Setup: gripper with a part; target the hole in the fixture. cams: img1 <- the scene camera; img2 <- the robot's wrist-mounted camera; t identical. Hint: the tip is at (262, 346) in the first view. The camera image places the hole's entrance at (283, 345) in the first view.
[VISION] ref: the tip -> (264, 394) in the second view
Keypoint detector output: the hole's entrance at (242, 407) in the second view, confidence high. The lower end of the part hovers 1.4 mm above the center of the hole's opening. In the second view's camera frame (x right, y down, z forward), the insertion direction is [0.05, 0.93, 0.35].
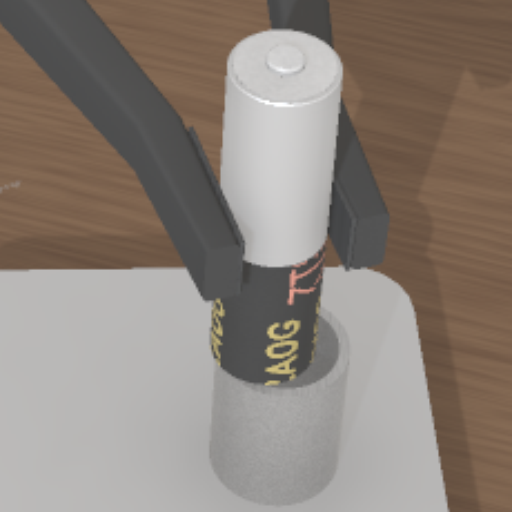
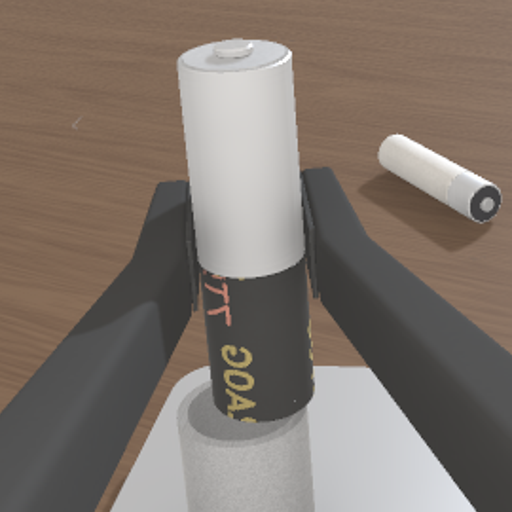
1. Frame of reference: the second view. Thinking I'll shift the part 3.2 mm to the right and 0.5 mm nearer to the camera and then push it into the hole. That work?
No. That move goes the wrong way. Shift the part 3.2 mm to the left and 0.5 mm nearer to the camera. Then guide it straight in.
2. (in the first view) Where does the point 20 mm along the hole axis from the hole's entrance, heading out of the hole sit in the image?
(292, 239)
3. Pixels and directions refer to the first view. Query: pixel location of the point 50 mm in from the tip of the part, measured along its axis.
(285, 64)
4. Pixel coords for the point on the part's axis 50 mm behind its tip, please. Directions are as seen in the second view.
(233, 54)
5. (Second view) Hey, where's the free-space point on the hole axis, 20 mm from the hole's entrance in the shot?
(229, 281)
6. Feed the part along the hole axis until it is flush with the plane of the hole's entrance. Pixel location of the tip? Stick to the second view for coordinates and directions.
(264, 402)
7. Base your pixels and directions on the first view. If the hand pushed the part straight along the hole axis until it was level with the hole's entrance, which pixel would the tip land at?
(262, 353)
